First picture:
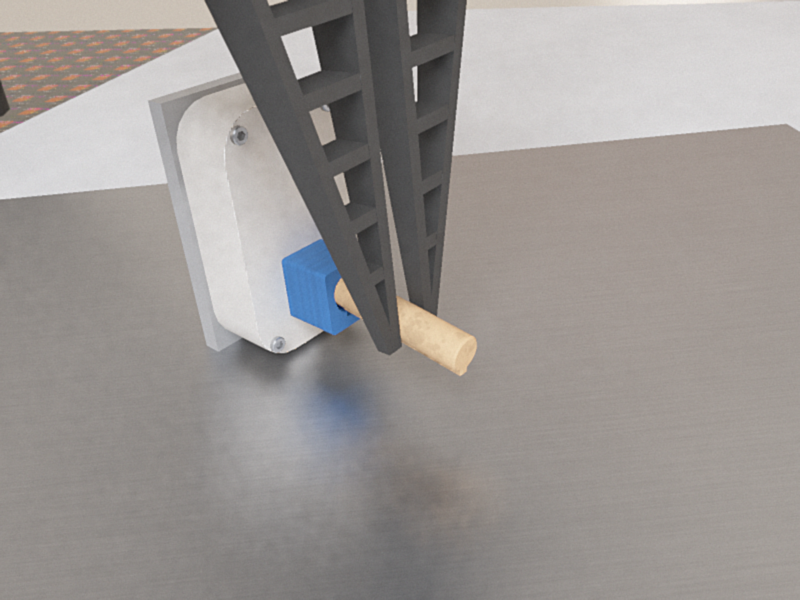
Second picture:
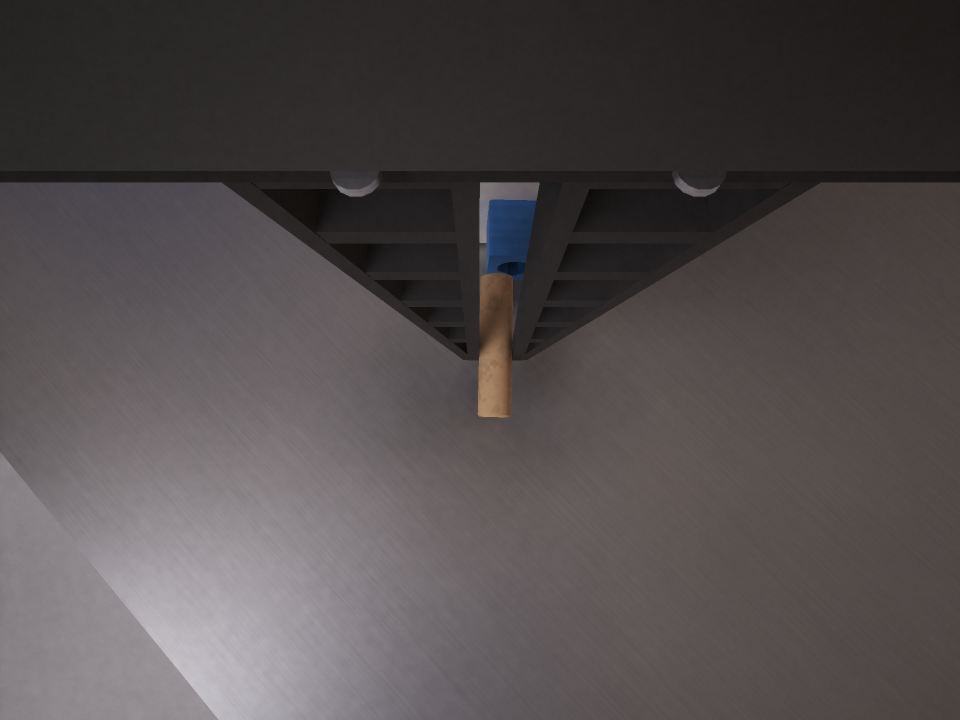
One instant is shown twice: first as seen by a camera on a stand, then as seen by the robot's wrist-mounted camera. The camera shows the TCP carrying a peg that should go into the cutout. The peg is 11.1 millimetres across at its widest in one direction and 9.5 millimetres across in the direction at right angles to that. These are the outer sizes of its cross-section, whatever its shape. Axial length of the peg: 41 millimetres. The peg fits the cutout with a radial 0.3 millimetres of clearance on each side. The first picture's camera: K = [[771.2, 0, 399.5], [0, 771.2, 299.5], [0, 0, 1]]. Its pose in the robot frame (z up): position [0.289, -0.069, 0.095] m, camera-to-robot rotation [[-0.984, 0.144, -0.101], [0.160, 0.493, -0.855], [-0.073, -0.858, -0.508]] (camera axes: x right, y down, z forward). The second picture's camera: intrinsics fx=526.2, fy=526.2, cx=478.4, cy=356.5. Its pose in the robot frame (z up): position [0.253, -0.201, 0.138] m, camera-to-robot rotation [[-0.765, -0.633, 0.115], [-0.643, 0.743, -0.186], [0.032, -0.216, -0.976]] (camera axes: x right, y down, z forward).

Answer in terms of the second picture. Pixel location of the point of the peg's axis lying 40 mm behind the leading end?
(494, 414)
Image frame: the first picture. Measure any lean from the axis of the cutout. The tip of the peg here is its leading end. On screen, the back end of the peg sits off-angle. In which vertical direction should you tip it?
Up
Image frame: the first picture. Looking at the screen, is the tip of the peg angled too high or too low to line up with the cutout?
Too high
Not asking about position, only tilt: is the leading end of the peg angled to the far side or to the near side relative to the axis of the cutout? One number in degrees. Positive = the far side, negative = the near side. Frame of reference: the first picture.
-4
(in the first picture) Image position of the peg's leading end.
(345, 287)
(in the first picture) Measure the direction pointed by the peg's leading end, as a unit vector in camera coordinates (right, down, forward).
[-0.75, -0.40, 0.53]
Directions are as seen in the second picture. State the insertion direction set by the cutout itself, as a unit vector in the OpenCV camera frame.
[0.01, -0.98, 0.22]
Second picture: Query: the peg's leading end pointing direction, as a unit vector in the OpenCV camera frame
[0.02, -1.00, 0.08]
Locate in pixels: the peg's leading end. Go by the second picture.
(496, 276)
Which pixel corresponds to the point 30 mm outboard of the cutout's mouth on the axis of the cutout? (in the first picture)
(432, 327)
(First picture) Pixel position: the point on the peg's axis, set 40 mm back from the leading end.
(463, 353)
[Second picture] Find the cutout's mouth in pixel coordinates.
(514, 268)
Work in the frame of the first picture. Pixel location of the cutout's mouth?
(349, 294)
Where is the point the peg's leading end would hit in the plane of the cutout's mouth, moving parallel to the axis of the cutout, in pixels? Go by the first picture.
(332, 282)
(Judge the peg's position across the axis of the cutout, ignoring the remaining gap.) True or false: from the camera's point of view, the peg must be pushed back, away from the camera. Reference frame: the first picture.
True
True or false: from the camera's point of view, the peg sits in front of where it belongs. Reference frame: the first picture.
True
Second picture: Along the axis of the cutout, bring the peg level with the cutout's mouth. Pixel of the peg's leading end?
(496, 259)
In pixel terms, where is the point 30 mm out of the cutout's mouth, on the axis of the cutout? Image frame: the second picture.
(515, 364)
